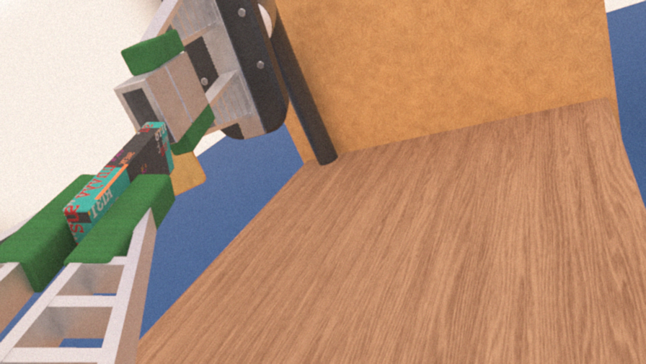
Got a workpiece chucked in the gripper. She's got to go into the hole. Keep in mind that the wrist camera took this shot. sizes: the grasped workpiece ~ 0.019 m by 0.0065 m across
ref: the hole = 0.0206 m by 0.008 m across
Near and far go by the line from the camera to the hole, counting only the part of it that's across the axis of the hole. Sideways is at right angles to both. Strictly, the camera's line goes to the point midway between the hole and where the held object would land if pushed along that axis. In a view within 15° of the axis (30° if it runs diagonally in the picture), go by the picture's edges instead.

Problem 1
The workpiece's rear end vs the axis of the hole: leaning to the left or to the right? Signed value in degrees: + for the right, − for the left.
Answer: 2
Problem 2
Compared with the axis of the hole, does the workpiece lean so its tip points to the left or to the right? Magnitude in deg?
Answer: Left, 2°
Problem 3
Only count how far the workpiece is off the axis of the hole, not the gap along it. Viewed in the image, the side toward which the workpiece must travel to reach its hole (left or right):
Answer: Left
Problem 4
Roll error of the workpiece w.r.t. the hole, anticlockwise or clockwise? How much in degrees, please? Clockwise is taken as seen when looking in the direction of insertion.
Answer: Clockwise, 16°
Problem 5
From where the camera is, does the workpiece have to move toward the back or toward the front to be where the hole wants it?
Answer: front
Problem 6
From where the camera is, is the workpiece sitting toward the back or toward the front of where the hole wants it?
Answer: back
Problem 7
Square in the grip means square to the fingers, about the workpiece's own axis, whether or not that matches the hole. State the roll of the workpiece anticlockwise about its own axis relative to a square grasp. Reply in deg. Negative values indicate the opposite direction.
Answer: 0
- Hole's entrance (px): (145, 116)
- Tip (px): (161, 145)
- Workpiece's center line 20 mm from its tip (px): (141, 170)
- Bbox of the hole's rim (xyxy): [121, 87, 168, 143]
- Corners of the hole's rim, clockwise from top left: (121, 93), (141, 87), (168, 138), (149, 143)
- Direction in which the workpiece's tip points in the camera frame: [-0.03, -0.51, 0.86]
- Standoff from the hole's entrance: 2.9 mm
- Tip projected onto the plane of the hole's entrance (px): (164, 142)
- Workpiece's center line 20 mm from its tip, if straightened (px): (140, 169)
